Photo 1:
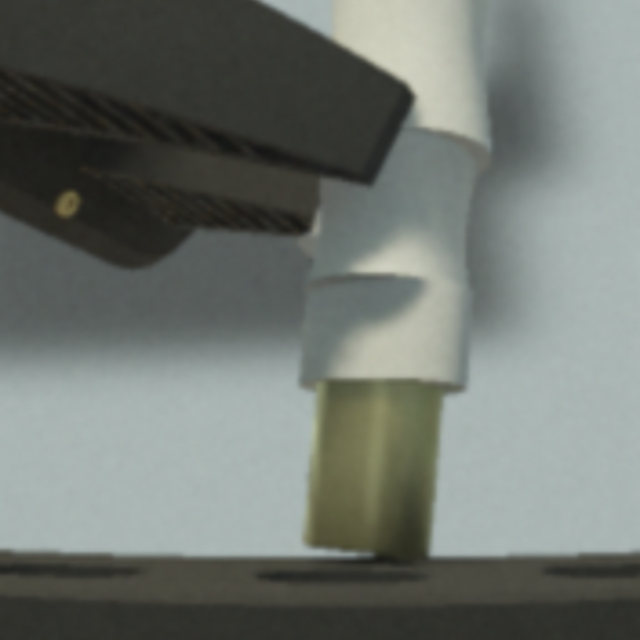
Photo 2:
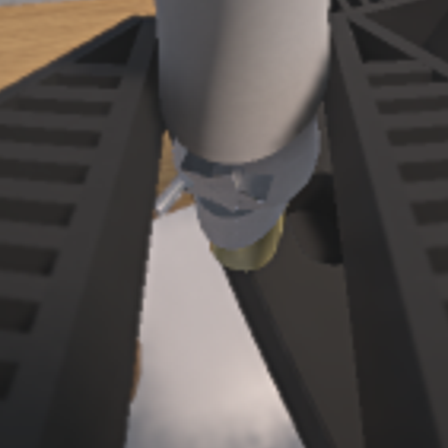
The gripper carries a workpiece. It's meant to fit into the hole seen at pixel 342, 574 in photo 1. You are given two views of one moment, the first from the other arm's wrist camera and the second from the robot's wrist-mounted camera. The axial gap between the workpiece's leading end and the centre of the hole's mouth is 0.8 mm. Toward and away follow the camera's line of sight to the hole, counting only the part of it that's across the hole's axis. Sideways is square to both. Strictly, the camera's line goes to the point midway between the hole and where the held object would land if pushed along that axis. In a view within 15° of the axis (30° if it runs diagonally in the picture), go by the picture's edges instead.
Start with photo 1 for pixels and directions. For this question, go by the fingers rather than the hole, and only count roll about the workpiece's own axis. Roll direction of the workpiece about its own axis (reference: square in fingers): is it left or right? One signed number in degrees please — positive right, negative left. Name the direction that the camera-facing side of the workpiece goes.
-17

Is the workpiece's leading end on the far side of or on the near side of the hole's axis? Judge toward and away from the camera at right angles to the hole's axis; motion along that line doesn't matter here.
Far side

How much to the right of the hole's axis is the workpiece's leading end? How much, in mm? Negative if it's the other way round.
2.5

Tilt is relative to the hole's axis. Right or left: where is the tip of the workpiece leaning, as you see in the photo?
left

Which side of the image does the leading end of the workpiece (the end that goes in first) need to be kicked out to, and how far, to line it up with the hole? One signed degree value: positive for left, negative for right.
-5°

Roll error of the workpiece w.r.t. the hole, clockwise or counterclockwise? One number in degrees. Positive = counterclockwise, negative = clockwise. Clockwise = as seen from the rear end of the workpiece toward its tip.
-39

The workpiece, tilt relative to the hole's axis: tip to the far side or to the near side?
Near side
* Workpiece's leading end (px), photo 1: (365, 552)
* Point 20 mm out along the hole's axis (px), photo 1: (342, 381)
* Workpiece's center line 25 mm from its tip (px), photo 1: (382, 347)
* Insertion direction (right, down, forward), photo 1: [0.00, 1.00, -0.06]
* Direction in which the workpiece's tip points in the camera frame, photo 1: [-0.09, 0.99, -0.13]
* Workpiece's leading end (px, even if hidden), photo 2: (248, 230)
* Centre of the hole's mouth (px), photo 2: (328, 217)
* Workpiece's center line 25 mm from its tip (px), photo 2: (246, 165)
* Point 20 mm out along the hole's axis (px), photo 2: (351, 173)
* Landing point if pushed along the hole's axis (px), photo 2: (247, 231)
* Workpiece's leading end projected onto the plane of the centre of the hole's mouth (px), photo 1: (365, 558)
